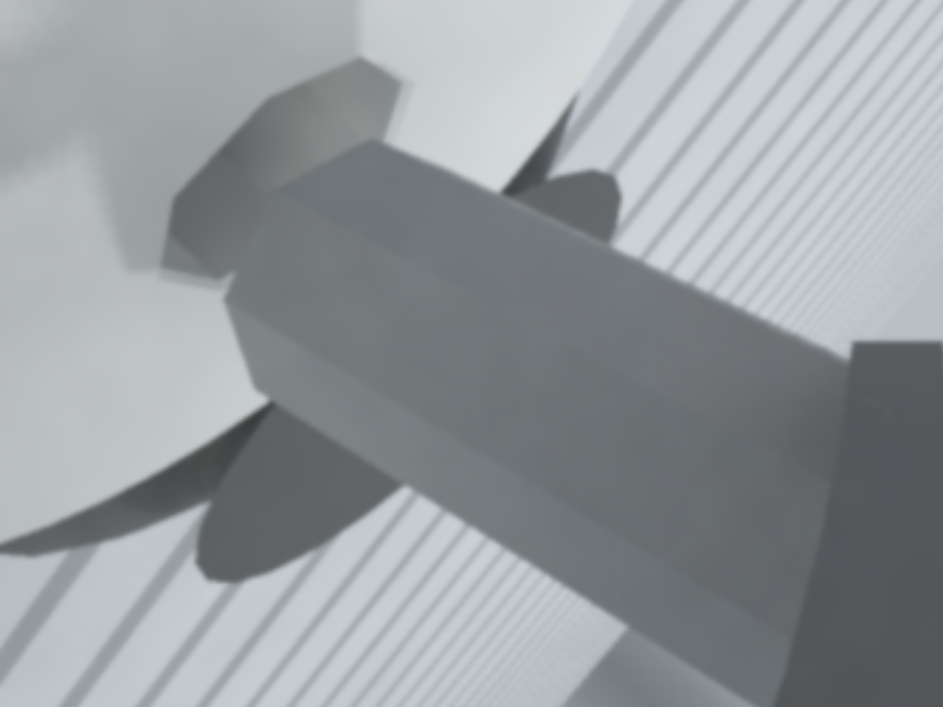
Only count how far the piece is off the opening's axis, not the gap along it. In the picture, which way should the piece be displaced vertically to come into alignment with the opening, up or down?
Up
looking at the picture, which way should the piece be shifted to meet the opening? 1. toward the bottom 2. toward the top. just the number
2
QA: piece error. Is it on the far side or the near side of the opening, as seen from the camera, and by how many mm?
Near side, 4.6 mm
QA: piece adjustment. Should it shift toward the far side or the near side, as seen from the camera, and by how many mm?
Far side, 4.6 mm
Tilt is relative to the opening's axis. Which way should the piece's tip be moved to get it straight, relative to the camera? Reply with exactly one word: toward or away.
toward
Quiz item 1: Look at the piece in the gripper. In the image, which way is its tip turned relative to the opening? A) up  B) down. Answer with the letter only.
B
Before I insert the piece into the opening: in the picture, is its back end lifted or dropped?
Lifted
